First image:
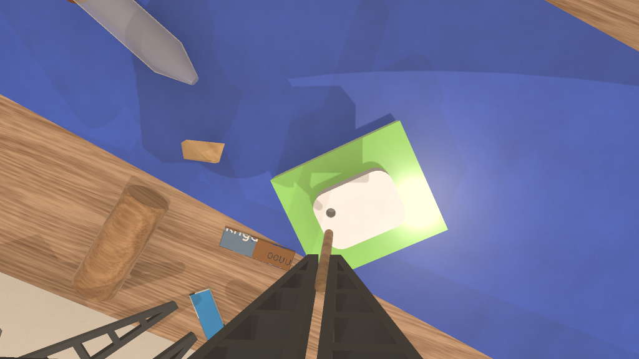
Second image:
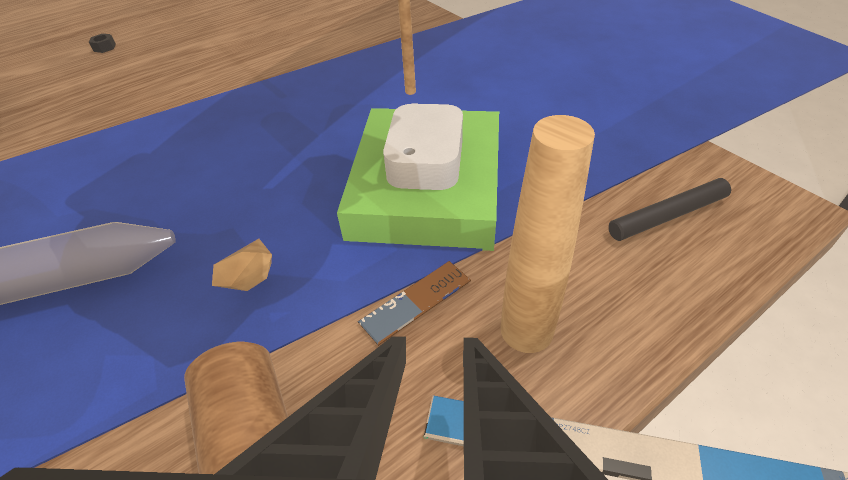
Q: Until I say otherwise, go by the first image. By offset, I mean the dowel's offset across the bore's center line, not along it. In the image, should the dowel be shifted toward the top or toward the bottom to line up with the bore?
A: Toward the top
